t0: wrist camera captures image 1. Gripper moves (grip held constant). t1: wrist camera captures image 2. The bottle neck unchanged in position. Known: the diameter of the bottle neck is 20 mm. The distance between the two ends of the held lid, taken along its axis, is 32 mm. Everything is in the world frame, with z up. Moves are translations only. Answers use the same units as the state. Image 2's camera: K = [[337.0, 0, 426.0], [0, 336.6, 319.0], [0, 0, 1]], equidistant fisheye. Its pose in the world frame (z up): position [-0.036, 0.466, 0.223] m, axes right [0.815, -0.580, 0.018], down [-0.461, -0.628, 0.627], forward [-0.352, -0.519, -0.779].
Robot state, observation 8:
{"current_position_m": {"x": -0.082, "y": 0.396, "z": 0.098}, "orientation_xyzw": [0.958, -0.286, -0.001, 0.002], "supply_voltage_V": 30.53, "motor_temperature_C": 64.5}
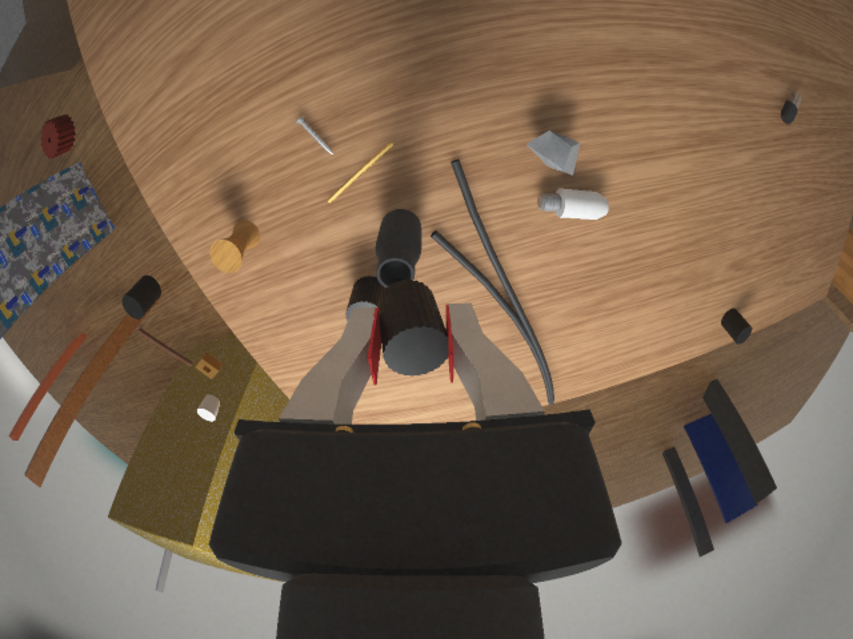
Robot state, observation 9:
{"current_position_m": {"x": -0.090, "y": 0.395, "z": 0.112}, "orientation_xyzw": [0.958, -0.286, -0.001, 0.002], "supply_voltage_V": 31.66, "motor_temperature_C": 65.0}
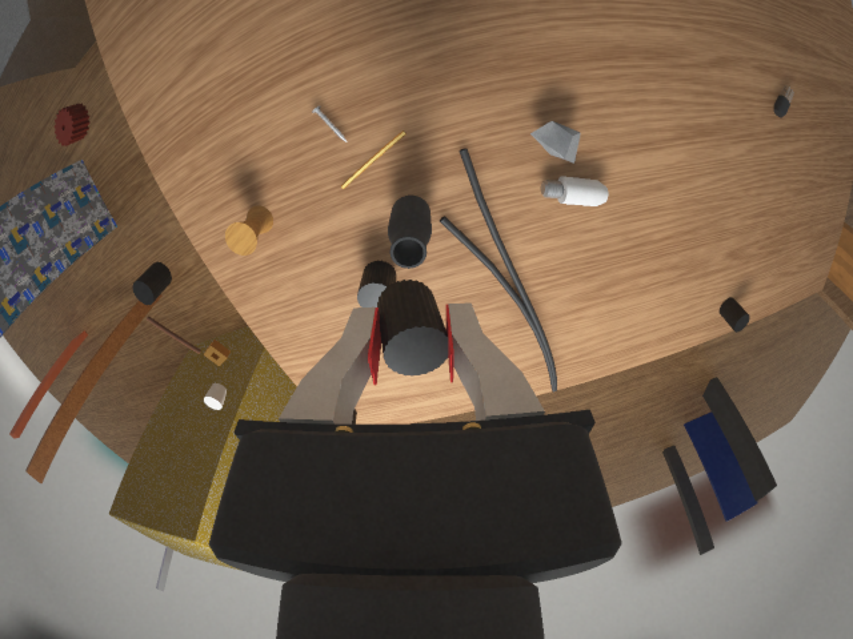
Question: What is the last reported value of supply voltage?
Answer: 31.66 V
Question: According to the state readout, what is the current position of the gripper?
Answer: {"x": -0.090, "y": 0.395, "z": 0.112}
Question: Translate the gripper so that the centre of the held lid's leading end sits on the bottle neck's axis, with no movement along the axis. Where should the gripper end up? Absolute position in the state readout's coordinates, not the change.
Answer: {"x": -0.087, "y": 0.399, "z": 0.112}
